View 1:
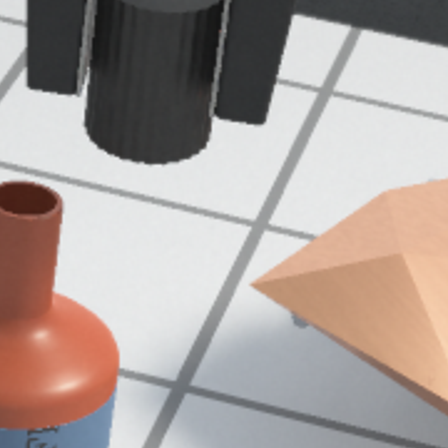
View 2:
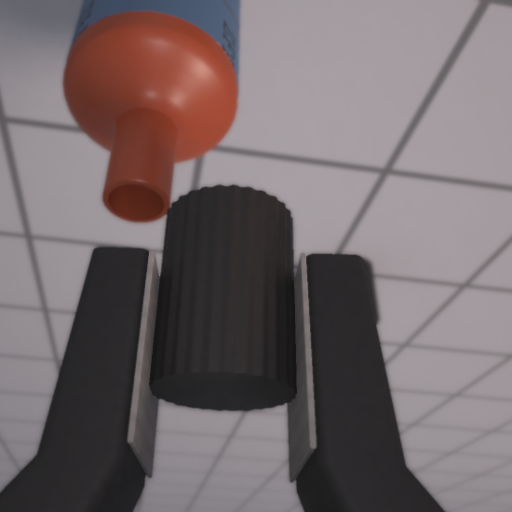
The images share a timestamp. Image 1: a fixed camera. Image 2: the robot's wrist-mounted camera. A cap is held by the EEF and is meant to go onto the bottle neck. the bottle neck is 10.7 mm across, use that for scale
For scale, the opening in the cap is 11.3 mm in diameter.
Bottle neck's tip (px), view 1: (24, 199)
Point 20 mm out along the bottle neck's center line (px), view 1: (39, 67)
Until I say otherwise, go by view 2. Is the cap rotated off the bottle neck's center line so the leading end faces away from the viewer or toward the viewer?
Toward
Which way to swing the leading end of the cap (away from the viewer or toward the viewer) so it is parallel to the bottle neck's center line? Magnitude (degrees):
Away, 5°
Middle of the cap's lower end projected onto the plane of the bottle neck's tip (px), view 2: (231, 171)
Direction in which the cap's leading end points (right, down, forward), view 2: [0.04, -0.88, 0.46]
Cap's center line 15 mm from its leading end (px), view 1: (157, 34)
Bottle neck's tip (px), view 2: (136, 203)
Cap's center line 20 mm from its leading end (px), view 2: (223, 364)
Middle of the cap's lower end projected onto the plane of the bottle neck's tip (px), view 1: (139, 188)
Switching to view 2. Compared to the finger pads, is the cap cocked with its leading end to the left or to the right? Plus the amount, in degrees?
Right, 1°
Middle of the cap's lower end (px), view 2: (229, 222)
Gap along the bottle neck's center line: 9.3 mm
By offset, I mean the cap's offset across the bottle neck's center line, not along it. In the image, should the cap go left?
Yes
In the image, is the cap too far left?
No
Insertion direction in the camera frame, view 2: [0.03, -0.84, 0.55]
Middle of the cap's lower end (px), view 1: (147, 129)
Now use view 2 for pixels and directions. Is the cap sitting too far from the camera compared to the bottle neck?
No
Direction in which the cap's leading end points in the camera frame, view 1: [-0.08, 0.83, 0.56]
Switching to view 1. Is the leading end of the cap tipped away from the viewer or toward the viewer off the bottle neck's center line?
Away
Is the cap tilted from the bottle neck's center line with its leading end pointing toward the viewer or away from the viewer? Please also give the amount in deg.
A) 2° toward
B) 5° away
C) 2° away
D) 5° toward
B
